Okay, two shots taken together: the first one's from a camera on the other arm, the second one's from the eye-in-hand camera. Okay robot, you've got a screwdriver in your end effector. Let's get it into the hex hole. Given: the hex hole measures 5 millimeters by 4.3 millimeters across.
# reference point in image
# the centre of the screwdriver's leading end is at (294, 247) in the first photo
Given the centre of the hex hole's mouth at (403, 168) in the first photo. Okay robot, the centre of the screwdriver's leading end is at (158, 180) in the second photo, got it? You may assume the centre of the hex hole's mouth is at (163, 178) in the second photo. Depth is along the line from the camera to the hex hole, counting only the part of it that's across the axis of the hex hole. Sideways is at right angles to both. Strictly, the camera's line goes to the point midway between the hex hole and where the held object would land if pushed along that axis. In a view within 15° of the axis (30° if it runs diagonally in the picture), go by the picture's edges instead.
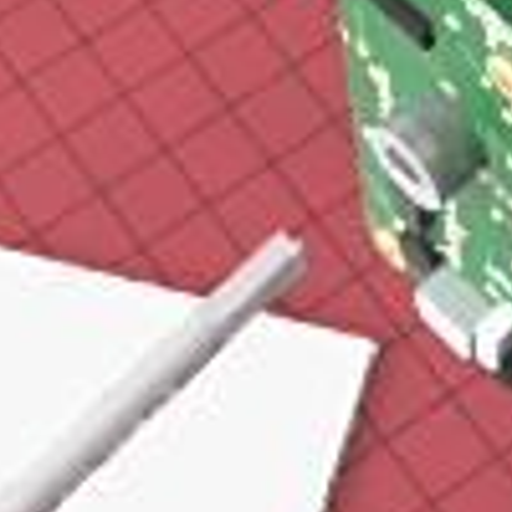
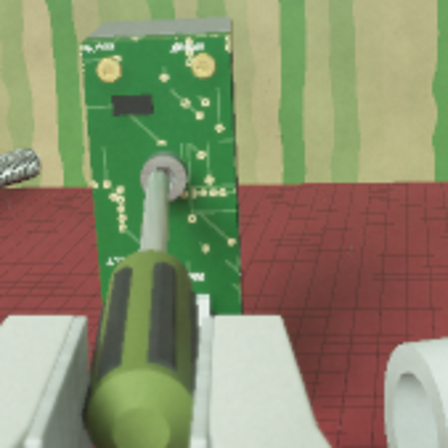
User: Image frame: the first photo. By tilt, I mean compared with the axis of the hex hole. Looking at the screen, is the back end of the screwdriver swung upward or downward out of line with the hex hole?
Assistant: downward
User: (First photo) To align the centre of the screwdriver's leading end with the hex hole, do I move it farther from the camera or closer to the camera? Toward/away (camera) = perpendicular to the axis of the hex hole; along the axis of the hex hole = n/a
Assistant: Farther
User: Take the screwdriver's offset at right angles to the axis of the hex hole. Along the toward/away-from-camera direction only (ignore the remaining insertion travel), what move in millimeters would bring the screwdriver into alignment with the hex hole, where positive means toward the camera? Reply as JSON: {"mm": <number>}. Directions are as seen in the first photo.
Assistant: {"mm": -2.1}
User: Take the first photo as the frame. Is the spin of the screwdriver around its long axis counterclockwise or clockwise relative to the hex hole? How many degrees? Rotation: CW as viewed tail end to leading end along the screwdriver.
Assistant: Unclear from this view: somewhere between 26.0° clockwise and 4.0° counterclockwise. I'd look again from closer, or from another side.
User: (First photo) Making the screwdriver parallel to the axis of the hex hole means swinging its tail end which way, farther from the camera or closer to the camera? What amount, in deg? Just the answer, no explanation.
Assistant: Farther, 0.3°
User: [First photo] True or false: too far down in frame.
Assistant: False
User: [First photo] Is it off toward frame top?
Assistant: Yes
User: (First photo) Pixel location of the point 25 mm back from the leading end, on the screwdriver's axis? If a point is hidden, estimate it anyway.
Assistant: (82, 450)
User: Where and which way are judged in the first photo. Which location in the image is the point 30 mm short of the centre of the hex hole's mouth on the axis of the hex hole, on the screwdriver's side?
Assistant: (146, 392)
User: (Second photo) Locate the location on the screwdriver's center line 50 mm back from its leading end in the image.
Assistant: (153, 250)
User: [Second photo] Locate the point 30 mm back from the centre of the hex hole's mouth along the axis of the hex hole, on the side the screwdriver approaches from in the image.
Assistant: (154, 212)
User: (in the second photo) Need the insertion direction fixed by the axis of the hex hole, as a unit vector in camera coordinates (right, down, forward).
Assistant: [0.00, -0.33, 0.94]
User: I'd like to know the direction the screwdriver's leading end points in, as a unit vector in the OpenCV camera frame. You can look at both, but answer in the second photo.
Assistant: [-0.05, -0.34, 0.94]
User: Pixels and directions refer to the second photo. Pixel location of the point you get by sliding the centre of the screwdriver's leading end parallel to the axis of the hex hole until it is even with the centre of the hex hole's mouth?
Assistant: (162, 167)
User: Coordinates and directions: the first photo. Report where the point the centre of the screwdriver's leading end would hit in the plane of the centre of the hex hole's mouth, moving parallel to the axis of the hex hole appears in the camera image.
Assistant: (401, 154)
